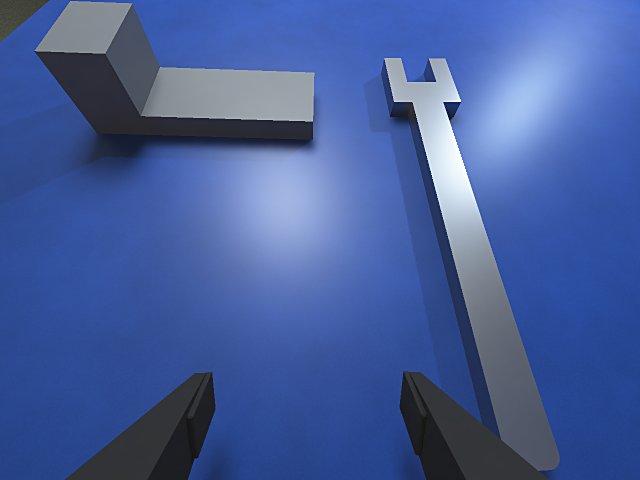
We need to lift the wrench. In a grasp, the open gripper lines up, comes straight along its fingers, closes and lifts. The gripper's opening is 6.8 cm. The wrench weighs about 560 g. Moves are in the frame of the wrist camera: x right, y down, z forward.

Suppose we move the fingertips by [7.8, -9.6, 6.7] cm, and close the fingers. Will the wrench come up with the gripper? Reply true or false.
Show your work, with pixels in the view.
Open fingertips: [389, 167] and [505, 168]
Their height above the table: 1.4 cm
Way in: clear.
The fingers overlap it by 0.6 cm from their tips.
Width at the pads: 2.0 cm
Once gripped, the pads press on it head-on.
Weight: about 560 g
Center of mass: [446, 185]
The pads can hold that.
Answer: true
